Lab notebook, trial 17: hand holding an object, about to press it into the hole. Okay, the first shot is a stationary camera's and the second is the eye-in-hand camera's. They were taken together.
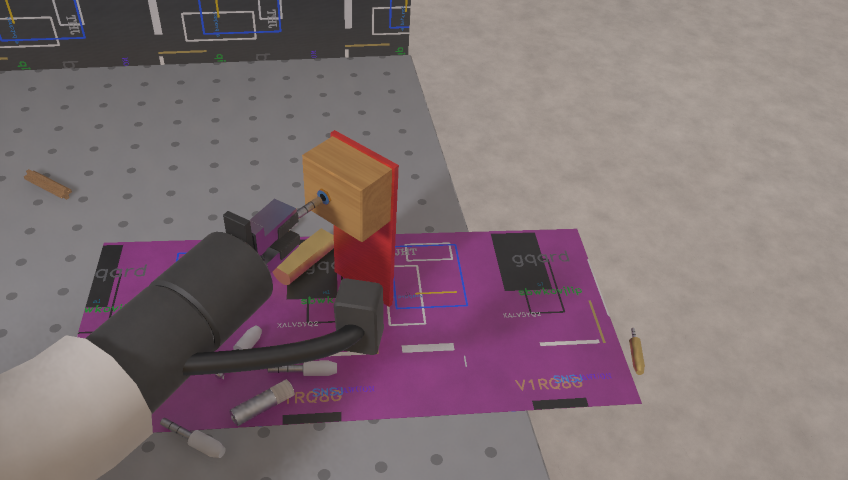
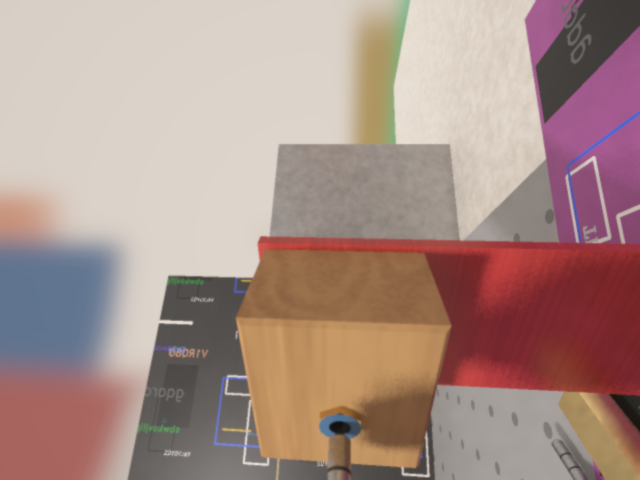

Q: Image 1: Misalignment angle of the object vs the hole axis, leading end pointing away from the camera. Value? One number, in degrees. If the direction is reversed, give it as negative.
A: 0
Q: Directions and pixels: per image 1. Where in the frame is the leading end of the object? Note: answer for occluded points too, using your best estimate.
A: (320, 199)
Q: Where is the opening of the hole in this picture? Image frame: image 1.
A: (322, 197)
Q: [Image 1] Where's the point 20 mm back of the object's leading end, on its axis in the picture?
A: (301, 211)
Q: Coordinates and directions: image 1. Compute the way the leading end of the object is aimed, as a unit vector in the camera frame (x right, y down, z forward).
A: [0.62, -0.51, 0.60]
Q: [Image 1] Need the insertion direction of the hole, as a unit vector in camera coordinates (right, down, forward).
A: [0.62, -0.51, 0.60]
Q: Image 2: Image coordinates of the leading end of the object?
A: (339, 437)
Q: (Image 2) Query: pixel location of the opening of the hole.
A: (340, 427)
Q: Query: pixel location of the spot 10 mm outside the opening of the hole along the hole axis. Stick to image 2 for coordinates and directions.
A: (339, 463)
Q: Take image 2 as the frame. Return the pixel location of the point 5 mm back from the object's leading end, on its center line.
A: (339, 456)
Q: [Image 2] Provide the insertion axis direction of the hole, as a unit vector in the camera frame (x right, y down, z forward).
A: [0.07, -0.49, 0.87]
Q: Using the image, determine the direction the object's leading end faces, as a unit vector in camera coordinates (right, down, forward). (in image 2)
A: [0.07, -0.49, 0.87]
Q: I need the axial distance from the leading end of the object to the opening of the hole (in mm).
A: 3.2 mm
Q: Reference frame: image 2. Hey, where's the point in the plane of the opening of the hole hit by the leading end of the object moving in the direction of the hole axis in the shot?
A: (340, 427)
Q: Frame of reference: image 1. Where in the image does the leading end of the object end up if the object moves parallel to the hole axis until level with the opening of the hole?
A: (323, 197)
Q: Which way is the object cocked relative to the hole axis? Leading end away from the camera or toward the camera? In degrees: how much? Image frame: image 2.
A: 0 degrees
